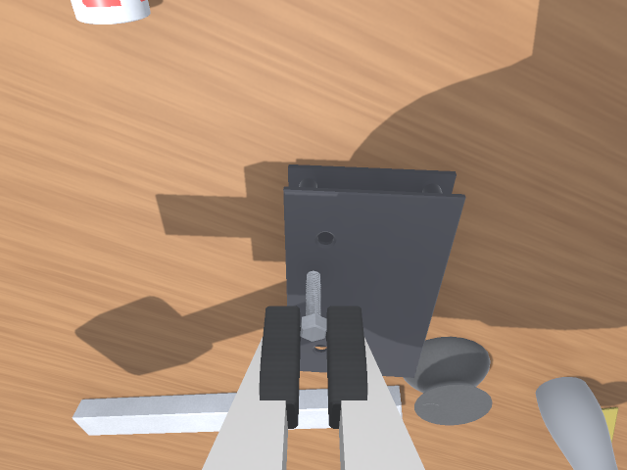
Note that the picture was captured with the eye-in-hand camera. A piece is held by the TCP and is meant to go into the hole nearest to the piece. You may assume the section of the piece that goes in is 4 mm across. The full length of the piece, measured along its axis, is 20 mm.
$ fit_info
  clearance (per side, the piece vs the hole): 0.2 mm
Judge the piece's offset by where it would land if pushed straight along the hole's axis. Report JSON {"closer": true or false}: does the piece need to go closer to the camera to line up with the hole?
{"closer": true}
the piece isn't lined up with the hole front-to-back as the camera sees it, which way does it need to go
forward, toward the camera
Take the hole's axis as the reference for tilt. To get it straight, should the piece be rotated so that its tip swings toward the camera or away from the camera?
Away from the camera
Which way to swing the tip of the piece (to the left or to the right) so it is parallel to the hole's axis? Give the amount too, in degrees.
Right, 3 degrees
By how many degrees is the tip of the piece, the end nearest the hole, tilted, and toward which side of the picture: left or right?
3° to the left
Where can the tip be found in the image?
x=313, y=275
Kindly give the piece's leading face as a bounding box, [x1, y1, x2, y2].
[306, 270, 320, 280]
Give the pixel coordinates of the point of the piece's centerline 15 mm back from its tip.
x=313, y=318
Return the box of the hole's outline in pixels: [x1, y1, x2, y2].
[317, 233, 333, 246]
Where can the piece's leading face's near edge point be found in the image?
x=313, y=270
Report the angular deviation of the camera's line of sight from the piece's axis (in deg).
47 degrees
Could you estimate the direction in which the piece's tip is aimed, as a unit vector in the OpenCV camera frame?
[0.00, -0.67, 0.74]
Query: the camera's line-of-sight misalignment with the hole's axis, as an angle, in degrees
39 degrees
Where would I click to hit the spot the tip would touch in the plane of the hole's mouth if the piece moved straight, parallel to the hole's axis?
x=313, y=271
